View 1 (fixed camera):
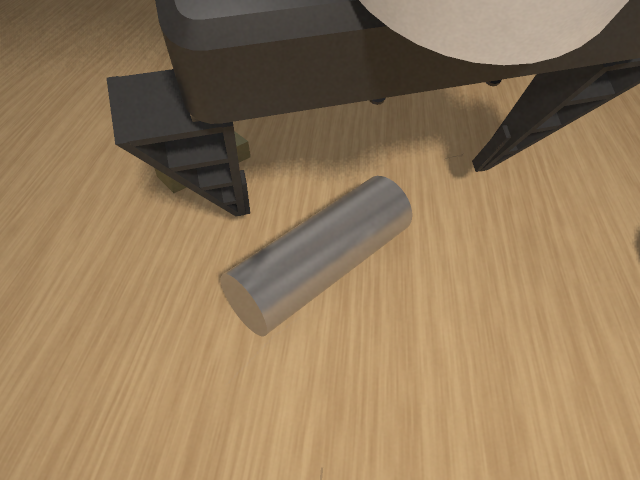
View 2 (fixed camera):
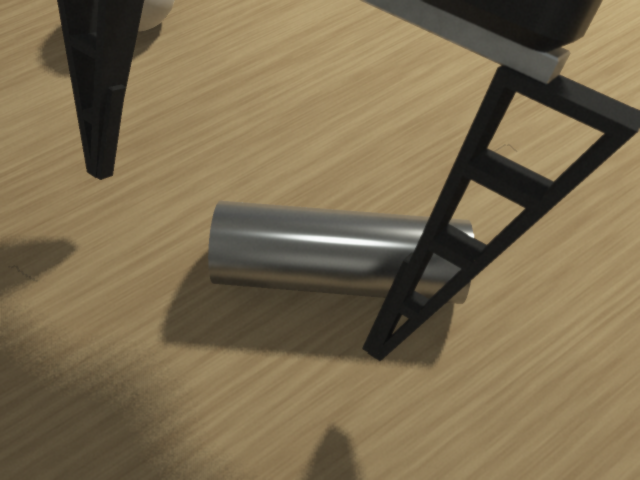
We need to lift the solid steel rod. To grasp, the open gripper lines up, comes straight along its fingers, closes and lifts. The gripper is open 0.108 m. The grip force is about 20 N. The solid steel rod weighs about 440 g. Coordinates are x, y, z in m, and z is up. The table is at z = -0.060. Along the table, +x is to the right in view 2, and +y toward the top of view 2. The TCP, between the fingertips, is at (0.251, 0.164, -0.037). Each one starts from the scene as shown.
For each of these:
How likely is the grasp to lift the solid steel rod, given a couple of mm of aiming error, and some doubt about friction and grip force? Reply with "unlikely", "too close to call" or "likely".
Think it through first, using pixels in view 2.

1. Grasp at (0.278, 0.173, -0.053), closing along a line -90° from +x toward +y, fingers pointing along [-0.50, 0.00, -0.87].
Open fingertips: (310, 138) and (308, 405)
Their height above the table: 0.007 m
Way in: clear.
The fingers overlap it by 0.027 m from their tips.
Width at the pads: 0.029 m
Once gripped, the pads press on it about 5° from head-on.
Weight: about 440 g
Center of mass: (340, 251)
The pads can hold that.
Answer: likely

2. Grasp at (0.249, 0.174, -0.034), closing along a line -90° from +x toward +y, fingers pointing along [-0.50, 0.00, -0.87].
Open fingertips: (233, 103) and (206, 384)
Their height above the table: 0.026 m
Way in: clear.
The fingers overlap it by 0.005 m from their tips.
They meet a corner or a slope.
That's too steep for friction to hold.
Answer: unlikely

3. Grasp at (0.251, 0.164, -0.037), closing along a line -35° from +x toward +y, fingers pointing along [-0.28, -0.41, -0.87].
Open fingertips: (106, 178) and (365, 344)
Their height above the table: 0.023 m
Way in: clear.
The fingers overlap it by 0.009 m from their tips.
They meet a corner or a slope.
That's too steep for friction to hold.
Answer: unlikely

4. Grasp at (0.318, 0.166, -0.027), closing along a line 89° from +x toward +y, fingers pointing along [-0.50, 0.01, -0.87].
Open fingertips: (451, 404) and (424, 107)
Their height above the table: 0.033 m
Way in: clear.
Between the pads: nothing. They close 0.003 m short of it.
Answer: unlikely

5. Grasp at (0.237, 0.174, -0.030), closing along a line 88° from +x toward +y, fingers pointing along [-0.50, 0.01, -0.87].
Open fingertips: (156, 379) and (203, 95)
Their height above the table: 0.030 m
Way in: clear.
Between the pads: nothing. They close 0.005 m to the side of it.
Answer: unlikely
